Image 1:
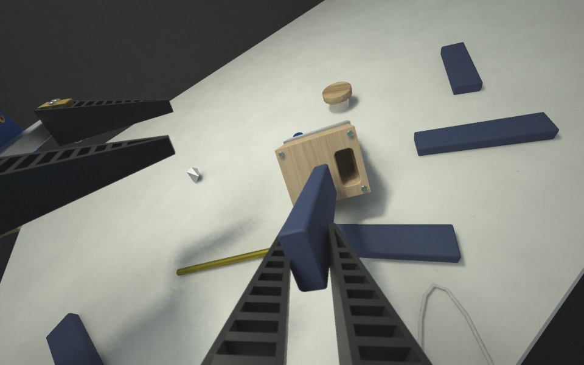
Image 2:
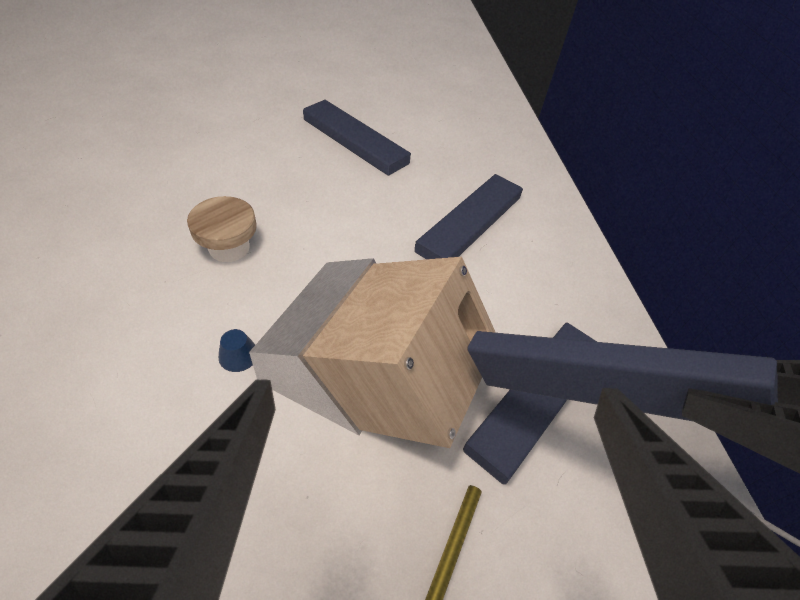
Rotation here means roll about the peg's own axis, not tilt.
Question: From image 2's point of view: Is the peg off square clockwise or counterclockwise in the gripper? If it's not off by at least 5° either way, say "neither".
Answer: counterclockwise

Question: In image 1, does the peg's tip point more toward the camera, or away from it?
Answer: away

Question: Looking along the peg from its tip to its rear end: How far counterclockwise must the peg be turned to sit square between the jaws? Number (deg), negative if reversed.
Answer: 20.7

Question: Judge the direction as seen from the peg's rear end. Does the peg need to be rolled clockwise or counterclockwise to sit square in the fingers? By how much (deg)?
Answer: clockwise, 20.7°
